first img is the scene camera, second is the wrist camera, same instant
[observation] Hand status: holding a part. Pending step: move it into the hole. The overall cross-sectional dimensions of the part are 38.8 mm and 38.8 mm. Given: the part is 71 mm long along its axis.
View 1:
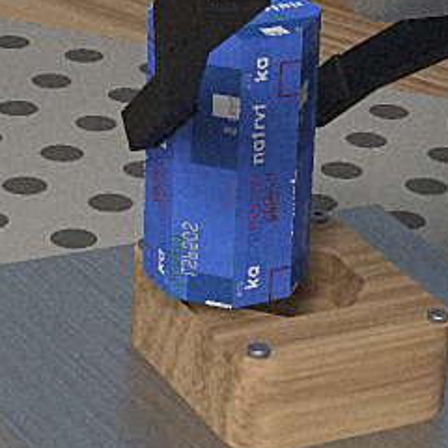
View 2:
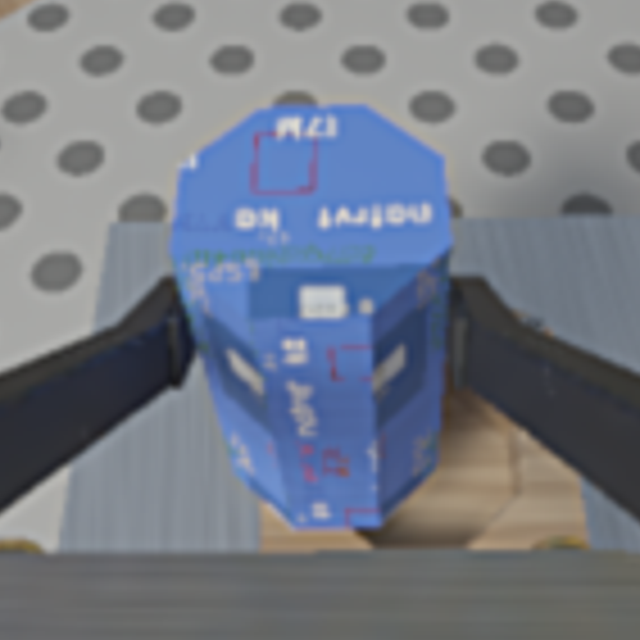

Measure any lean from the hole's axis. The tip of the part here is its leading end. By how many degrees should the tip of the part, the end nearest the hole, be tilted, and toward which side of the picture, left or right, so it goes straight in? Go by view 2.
2° to the left
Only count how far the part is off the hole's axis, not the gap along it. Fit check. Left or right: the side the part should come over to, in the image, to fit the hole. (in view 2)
Right
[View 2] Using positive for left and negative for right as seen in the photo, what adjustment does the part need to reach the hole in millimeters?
-16 mm
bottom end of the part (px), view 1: (225, 269)
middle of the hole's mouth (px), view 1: (280, 276)
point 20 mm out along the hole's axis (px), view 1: (286, 205)
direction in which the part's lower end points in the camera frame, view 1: [-0.06, 0.93, 0.37]
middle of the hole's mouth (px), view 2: (415, 446)
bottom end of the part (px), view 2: (335, 434)
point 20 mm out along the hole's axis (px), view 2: (420, 396)
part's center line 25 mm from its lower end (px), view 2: (328, 369)
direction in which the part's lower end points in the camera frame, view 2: [0.05, 0.58, 0.82]
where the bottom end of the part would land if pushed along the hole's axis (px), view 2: (335, 444)
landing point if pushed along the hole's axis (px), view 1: (224, 284)
